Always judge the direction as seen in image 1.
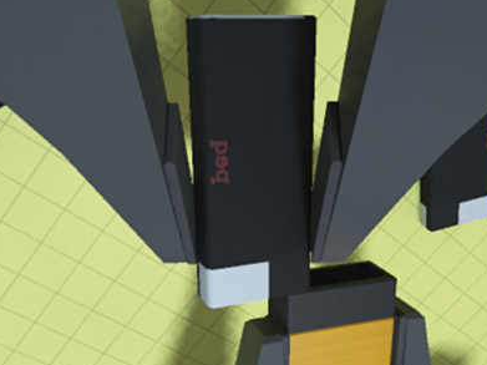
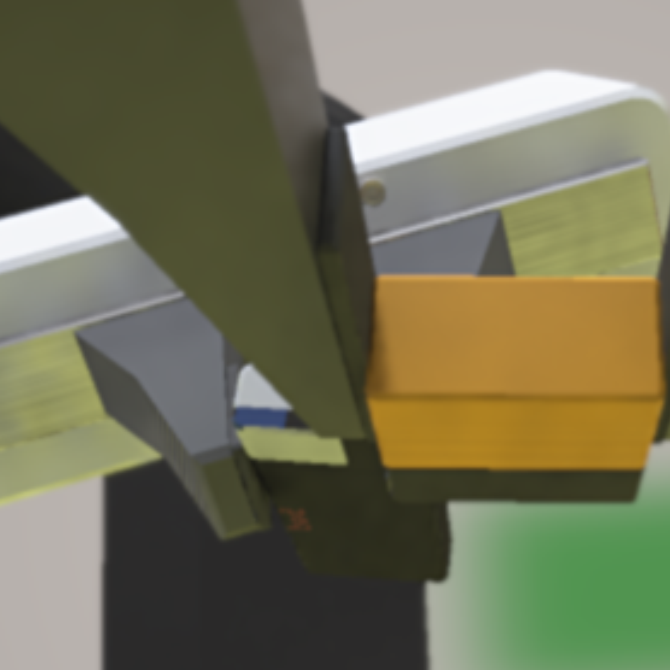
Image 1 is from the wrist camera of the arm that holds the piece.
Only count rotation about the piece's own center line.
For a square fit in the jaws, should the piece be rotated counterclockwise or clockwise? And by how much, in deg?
clockwise, 23°

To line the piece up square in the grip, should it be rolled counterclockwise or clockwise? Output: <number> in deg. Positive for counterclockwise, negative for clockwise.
-23
